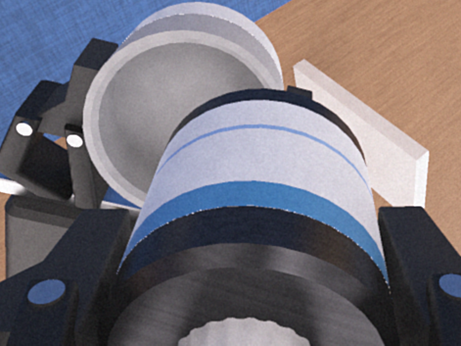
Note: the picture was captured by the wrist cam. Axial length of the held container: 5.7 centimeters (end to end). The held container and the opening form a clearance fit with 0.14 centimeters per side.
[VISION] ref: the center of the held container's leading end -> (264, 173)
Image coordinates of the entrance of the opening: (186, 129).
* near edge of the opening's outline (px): (195, 45)
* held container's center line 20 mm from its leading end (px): (258, 240)
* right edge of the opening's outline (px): (273, 139)
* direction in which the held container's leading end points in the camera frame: [0.03, -0.41, 0.91]
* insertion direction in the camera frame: [-0.04, -0.29, 0.96]
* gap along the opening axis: 26 mm
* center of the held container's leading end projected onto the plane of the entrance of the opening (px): (263, 122)
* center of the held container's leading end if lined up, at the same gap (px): (171, 181)
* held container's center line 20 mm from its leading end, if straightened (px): (266, 228)
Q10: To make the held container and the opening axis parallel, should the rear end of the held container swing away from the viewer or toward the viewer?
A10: toward
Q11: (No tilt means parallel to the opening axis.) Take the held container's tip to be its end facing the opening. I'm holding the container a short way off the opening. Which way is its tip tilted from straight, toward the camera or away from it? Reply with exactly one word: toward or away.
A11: toward
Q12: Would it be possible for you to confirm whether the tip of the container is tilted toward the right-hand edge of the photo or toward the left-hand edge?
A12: It is tilted toward the right-hand edge.
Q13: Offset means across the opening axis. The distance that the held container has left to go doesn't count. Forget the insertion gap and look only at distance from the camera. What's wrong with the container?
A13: Too close to the camera.
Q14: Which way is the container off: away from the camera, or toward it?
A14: toward
